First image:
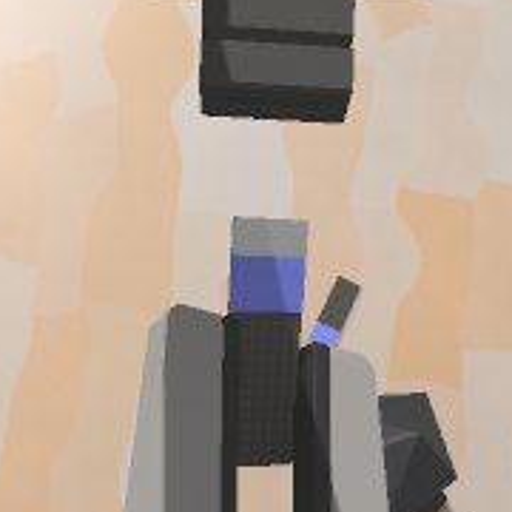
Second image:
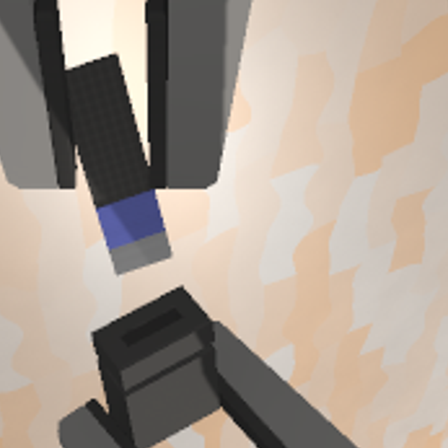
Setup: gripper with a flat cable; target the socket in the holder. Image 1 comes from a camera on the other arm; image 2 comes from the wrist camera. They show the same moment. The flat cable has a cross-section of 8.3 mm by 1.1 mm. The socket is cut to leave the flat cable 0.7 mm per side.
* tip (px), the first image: (271, 218)
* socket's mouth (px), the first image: (274, 105)
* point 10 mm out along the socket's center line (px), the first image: (271, 192)
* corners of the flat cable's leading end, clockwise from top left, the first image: (232, 216), (305, 220), (308, 221), (235, 217)
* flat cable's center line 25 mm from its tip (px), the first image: (257, 443)
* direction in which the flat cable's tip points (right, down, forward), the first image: [0.07, -0.98, -0.20]
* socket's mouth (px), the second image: (151, 325)
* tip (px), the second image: (144, 264)
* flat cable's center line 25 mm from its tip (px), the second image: (91, 84)
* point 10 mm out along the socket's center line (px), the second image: (144, 278)
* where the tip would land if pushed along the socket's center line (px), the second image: (153, 327)
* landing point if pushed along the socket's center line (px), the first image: (274, 103)
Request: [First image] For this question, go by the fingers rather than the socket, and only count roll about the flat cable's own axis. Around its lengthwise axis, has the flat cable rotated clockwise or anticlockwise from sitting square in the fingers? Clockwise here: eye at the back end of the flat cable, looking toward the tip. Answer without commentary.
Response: anticlockwise
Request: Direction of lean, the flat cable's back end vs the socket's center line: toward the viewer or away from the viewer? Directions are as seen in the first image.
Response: away
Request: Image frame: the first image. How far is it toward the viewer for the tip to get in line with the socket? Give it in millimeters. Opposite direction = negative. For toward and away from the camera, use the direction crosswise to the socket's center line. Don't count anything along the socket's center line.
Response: -0.5
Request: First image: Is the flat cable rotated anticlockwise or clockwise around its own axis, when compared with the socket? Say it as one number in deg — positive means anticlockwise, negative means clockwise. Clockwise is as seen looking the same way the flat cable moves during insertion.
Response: -17
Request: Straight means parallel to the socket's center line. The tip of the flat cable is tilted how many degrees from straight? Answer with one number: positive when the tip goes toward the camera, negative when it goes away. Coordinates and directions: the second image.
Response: +19°
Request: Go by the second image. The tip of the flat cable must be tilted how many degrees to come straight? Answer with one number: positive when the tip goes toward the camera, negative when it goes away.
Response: -19°
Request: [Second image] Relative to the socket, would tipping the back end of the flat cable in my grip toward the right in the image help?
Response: Yes
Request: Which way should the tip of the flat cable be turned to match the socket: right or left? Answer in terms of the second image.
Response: Left
